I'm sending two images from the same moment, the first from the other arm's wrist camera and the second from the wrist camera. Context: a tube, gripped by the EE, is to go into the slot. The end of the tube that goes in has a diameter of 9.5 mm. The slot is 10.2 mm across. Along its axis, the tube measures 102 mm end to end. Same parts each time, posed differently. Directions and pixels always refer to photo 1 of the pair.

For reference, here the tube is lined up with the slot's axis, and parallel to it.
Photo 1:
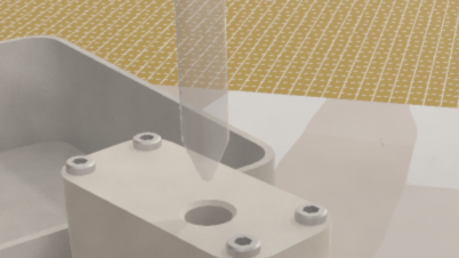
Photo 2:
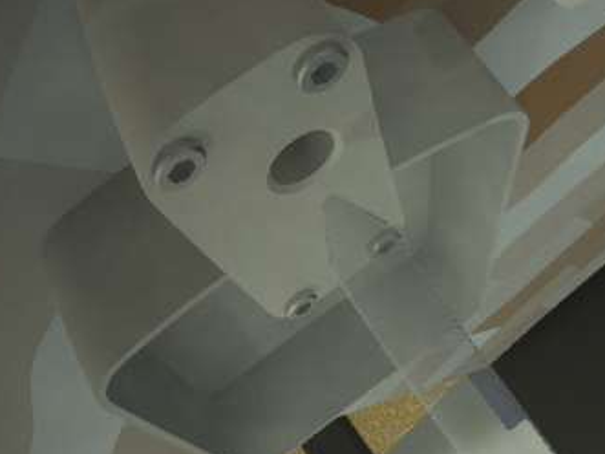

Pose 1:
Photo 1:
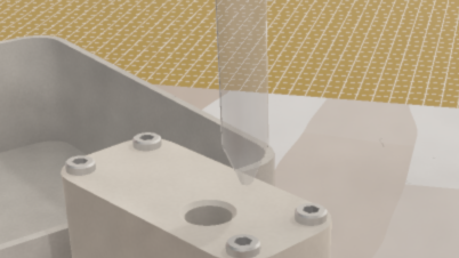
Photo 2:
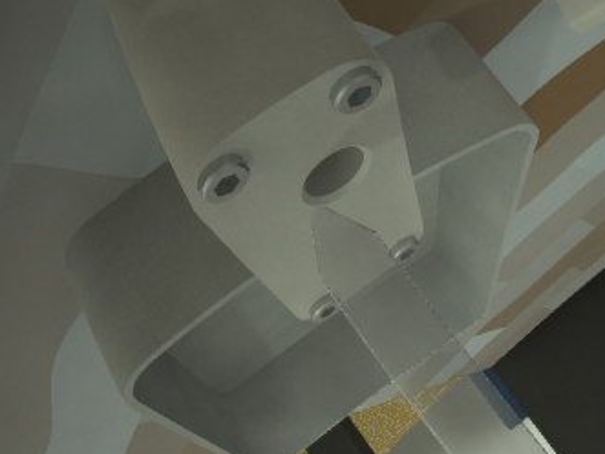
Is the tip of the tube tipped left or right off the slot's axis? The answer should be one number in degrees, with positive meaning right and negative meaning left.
1
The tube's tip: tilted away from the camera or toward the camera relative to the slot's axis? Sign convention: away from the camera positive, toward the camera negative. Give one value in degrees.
2
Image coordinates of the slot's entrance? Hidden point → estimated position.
(208, 212)
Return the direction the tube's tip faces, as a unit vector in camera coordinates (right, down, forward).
[0.01, 0.82, 0.58]
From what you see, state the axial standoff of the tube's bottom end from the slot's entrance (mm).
7.2 mm

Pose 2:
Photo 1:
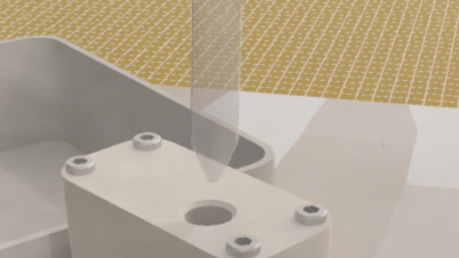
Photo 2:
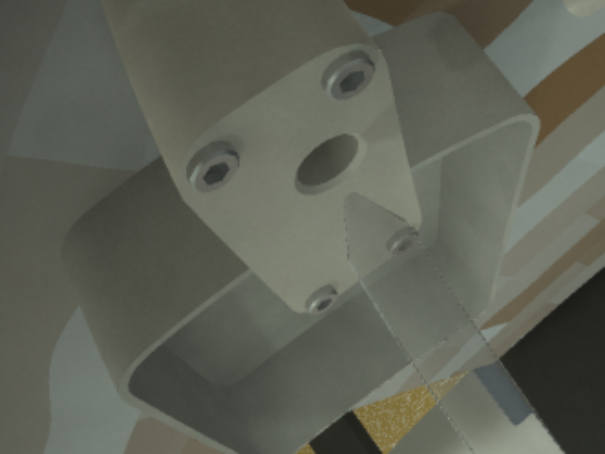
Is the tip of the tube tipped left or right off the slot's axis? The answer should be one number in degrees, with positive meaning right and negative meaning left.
-3
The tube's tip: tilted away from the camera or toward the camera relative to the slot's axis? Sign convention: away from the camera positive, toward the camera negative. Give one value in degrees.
0
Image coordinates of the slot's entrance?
(208, 212)
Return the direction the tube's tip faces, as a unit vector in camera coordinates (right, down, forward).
[-0.06, 0.83, 0.55]
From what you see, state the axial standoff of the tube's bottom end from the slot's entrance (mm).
7.8 mm

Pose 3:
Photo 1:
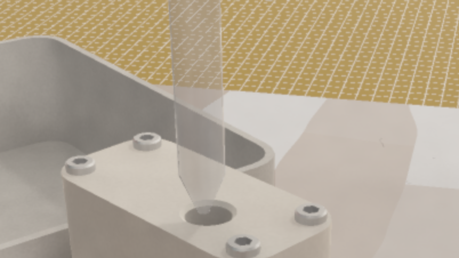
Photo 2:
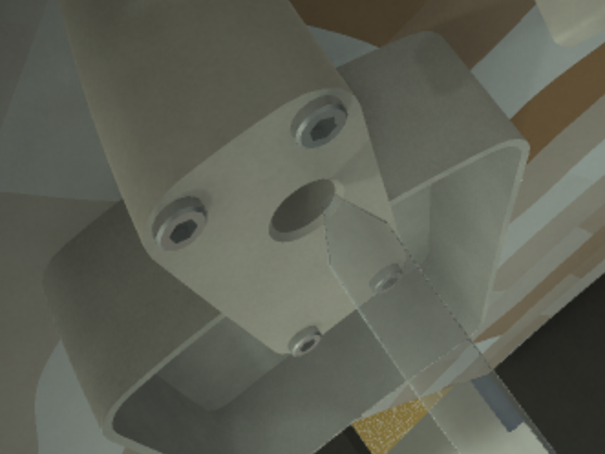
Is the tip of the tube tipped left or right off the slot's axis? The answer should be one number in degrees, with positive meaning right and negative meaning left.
0
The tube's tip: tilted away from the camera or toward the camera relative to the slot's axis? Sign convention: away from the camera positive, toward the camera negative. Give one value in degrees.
0
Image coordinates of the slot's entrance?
(208, 212)
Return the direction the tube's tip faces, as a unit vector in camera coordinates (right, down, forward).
[0.00, 0.83, 0.55]
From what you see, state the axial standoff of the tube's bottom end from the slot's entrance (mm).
2.2 mm

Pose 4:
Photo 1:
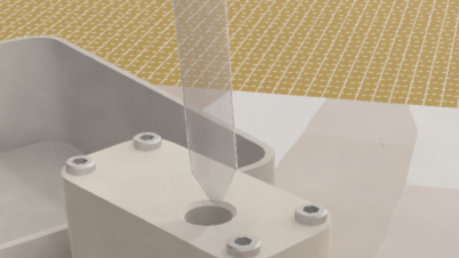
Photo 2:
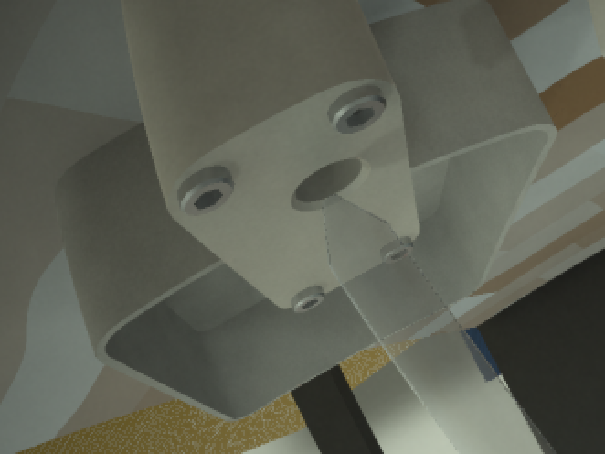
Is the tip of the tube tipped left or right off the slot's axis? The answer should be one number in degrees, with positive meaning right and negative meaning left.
2
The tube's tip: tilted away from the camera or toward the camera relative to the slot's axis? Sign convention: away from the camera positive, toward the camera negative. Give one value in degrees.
10
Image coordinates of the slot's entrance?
(208, 212)
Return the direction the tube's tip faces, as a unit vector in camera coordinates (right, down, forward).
[0.03, 0.72, 0.69]
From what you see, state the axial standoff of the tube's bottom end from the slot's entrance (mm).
2.9 mm
